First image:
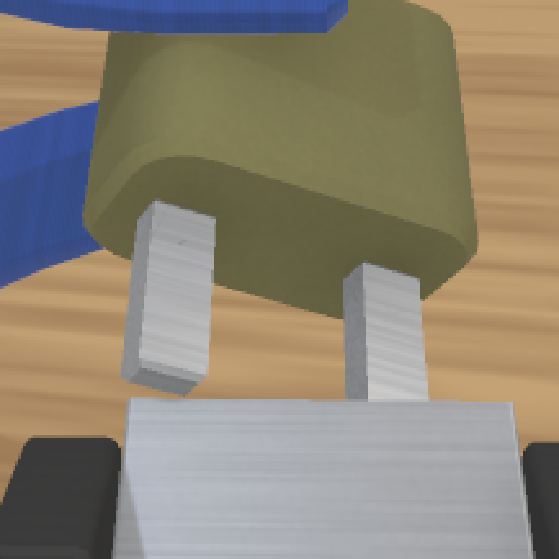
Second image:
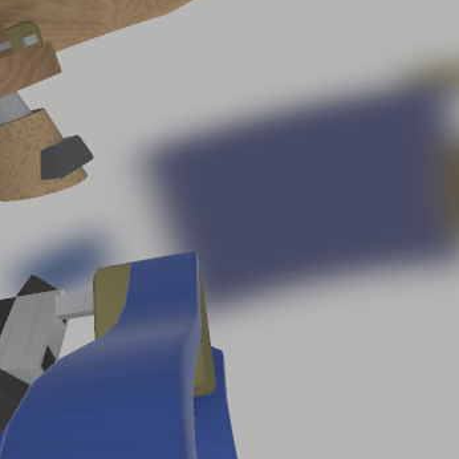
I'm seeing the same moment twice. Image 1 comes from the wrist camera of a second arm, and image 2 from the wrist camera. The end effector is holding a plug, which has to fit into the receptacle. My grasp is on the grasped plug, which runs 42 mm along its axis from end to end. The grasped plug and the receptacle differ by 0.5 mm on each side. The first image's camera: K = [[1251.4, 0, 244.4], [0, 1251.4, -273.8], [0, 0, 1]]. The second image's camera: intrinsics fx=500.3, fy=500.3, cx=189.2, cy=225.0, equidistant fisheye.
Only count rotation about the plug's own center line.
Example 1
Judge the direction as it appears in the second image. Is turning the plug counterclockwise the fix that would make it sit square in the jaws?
No
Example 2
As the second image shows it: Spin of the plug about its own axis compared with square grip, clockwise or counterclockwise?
Counterclockwise
